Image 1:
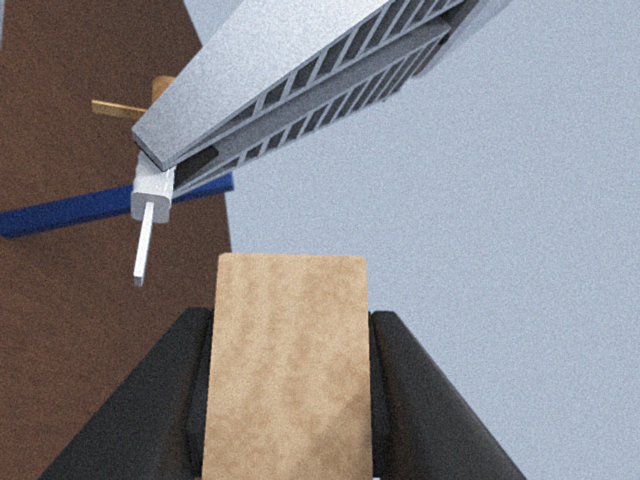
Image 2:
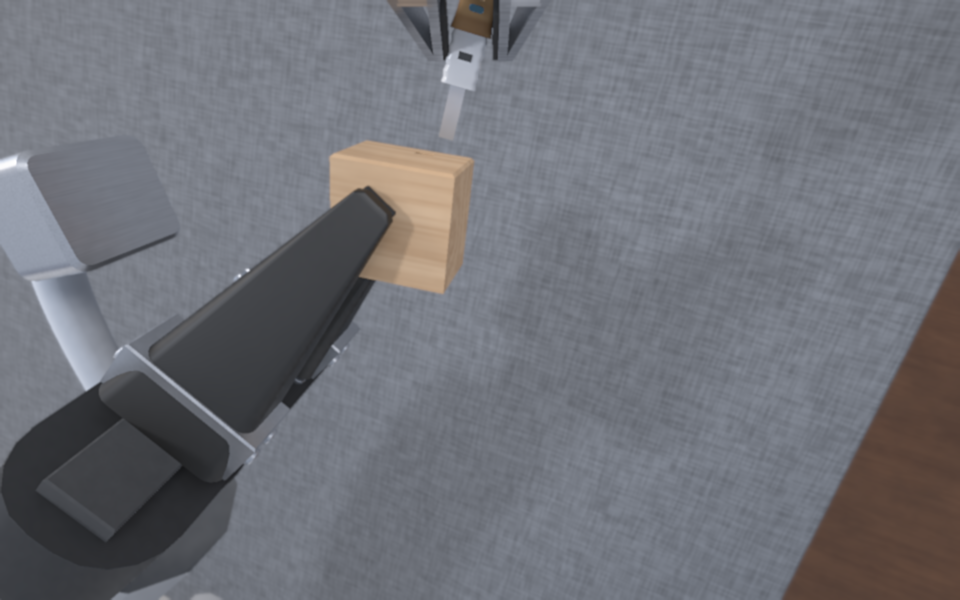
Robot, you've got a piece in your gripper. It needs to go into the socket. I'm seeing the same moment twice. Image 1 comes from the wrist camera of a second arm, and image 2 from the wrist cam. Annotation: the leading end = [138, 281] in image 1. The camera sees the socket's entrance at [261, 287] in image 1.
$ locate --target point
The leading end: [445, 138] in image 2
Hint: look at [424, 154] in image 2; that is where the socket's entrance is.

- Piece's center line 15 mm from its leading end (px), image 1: [151, 203]
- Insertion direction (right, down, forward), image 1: [0.00, 0.93, -0.36]
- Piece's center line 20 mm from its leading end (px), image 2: [464, 60]
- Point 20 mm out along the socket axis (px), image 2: [430, 63]
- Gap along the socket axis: 1 mm
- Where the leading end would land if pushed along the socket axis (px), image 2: [445, 140]
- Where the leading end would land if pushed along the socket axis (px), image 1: [137, 285]
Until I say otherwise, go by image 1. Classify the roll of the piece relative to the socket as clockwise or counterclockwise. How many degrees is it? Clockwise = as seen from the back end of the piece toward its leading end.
13° counterclockwise
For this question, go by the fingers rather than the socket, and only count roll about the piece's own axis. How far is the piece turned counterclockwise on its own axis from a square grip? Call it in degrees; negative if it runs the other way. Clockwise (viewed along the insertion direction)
+1
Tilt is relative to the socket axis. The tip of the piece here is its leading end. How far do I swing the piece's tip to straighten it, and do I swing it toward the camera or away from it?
9°, away from the camera
